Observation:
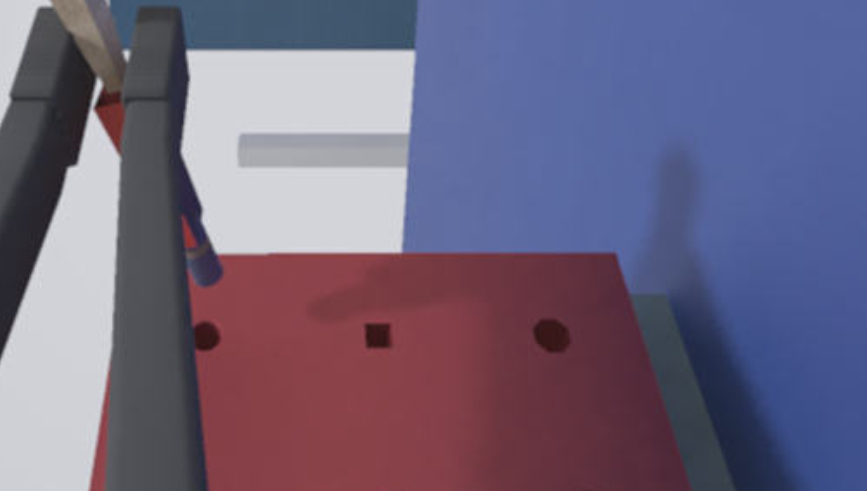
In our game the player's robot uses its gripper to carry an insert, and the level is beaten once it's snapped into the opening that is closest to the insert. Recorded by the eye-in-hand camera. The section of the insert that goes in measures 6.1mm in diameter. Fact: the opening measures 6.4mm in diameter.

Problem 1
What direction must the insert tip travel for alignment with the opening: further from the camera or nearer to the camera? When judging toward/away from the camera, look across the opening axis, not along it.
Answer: Nearer

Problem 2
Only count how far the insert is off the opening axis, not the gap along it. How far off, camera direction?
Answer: 3 mm too far from the camera.

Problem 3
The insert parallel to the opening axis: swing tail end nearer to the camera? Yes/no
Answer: Yes

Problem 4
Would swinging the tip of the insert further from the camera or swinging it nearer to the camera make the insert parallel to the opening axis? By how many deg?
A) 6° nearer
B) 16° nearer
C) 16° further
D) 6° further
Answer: C

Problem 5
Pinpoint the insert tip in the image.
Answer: (209, 275)

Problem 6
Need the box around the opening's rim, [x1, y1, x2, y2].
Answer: [190, 321, 221, 350]

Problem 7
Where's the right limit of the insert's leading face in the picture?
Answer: (224, 270)

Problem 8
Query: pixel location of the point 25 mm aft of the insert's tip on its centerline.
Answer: (164, 179)

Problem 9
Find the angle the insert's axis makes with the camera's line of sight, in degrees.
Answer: 48

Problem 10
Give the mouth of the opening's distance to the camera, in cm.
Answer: 17.6 cm

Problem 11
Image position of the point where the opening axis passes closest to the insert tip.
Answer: (198, 292)

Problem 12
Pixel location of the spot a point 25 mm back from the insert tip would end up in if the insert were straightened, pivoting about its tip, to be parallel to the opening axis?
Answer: (198, 200)

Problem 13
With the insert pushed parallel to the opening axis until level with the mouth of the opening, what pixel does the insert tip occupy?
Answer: (215, 320)
